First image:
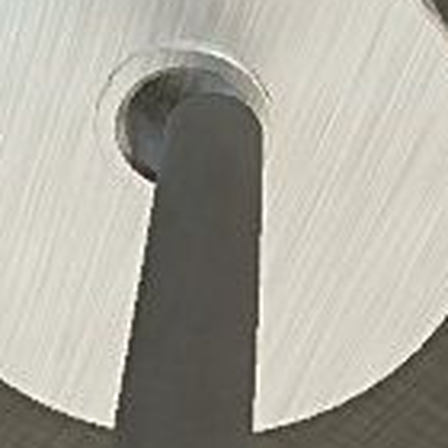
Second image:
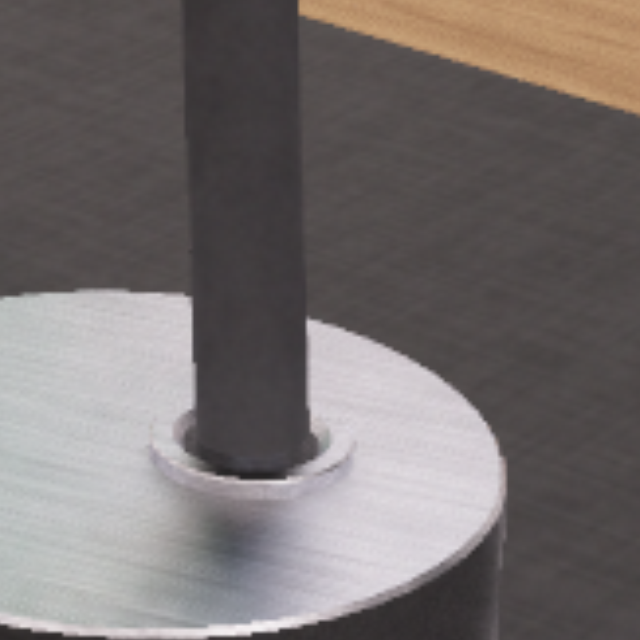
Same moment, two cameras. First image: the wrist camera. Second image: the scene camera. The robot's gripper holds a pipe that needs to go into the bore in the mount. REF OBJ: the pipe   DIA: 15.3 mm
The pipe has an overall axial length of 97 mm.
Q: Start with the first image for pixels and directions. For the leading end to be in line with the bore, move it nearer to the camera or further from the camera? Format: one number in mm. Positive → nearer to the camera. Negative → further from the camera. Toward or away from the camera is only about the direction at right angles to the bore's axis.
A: -0.2
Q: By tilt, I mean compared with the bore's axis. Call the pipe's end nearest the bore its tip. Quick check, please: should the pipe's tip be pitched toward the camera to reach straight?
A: No
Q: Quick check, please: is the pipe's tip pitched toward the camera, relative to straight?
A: Yes
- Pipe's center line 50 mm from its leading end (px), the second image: (242, 85)
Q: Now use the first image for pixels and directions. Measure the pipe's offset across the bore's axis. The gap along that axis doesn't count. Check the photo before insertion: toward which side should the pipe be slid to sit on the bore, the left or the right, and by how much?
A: The left, 4.5 mm
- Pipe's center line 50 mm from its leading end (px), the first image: (190, 365)
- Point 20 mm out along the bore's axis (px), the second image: (257, 302)
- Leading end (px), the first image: (213, 136)
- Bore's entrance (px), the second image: (251, 434)
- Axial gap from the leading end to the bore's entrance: 2.4 mm
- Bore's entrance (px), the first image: (184, 130)
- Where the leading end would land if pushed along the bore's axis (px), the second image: (252, 449)
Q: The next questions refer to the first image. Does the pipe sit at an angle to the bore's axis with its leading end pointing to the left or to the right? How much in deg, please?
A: Right, 4°
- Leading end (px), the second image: (252, 433)
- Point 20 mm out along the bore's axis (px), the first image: (183, 196)
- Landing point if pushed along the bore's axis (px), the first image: (213, 129)
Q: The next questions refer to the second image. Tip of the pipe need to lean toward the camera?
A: No
